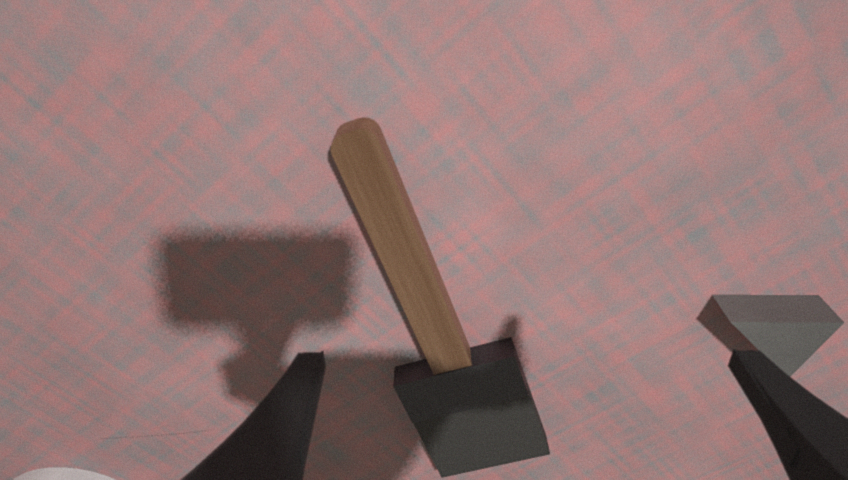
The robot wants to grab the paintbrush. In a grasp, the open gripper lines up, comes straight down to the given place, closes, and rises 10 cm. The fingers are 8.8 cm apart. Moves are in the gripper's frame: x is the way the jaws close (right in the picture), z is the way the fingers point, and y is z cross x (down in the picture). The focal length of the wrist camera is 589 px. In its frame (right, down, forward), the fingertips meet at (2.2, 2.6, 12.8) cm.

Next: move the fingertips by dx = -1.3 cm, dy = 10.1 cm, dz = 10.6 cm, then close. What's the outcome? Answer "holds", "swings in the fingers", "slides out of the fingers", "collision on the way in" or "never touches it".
holds

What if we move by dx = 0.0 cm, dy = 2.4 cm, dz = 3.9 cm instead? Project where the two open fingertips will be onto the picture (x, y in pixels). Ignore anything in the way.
(353, 327) and (651, 325)

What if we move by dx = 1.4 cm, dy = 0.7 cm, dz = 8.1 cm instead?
(402, 210) and (661, 208)
